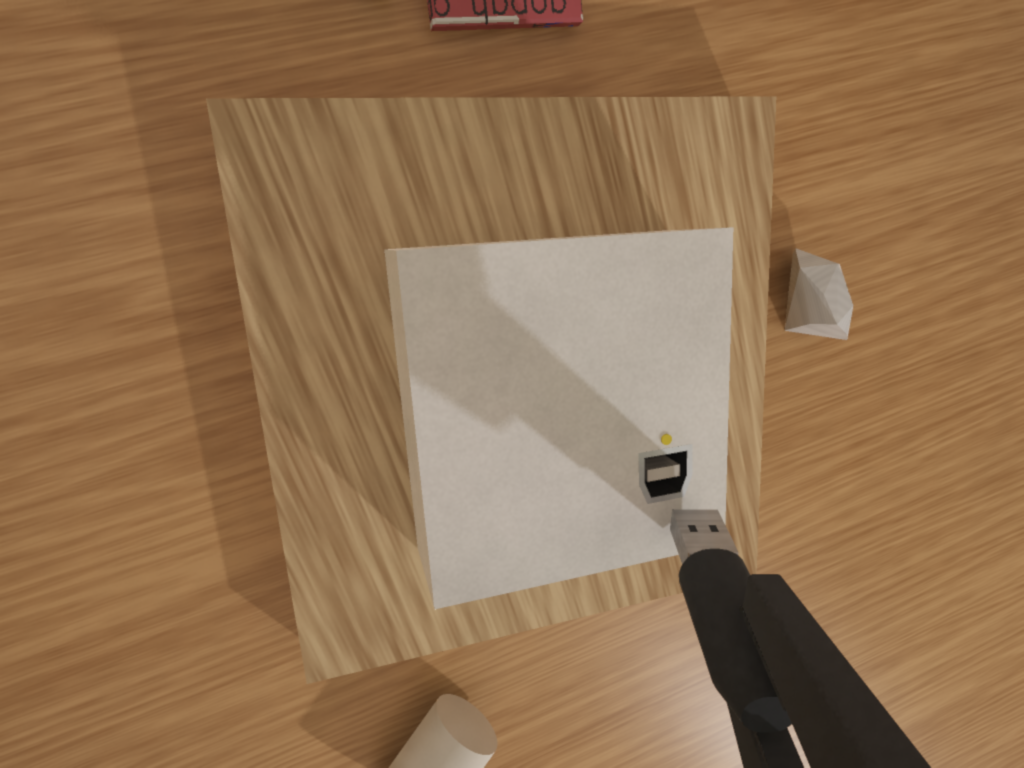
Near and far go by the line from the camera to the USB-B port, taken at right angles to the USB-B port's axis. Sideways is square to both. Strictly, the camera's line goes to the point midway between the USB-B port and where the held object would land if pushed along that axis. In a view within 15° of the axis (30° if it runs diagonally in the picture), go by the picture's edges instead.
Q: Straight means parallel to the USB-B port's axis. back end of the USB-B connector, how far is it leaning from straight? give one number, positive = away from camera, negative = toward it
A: -7°
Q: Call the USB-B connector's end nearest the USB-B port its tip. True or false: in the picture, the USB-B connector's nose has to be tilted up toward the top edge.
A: False
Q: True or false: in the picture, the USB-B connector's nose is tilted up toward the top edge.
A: True
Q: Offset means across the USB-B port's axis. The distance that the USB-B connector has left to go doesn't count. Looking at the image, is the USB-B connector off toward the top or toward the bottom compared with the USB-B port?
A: It's off toward the bottom of the image.
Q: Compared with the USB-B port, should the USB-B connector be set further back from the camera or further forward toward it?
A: Further forward
